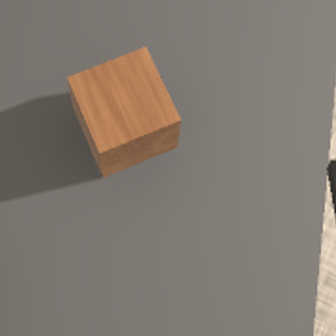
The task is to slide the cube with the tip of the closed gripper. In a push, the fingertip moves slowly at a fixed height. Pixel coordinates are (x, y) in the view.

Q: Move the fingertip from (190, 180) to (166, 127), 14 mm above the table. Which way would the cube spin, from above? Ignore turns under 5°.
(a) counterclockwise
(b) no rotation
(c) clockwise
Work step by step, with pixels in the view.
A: In the view, it goes mostly up.
The center of mass is at (124, 113).
The push's line passes right of the center of mass.
Pushing up, right of the center of mass, turns it counterclockwise.
Answer: a
